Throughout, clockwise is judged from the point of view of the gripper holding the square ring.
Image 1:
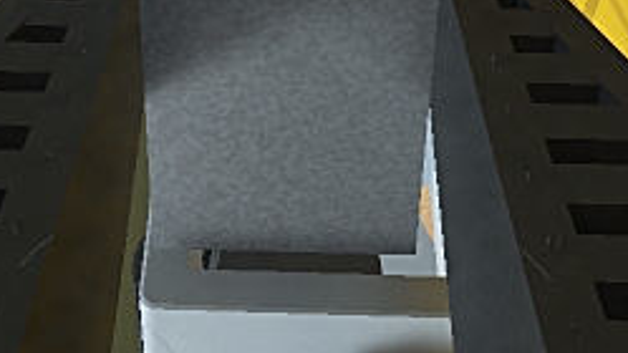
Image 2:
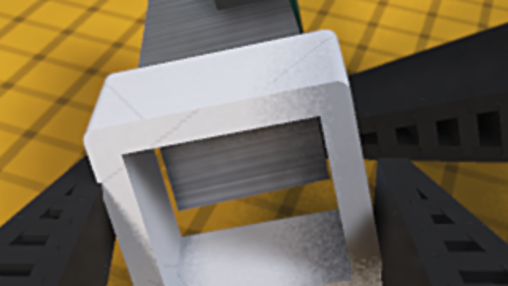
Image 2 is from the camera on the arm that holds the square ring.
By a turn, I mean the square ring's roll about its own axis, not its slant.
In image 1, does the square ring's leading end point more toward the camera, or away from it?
toward
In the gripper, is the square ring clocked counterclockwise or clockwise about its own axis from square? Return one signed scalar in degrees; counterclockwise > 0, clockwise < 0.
13
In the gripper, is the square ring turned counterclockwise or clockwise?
counterclockwise
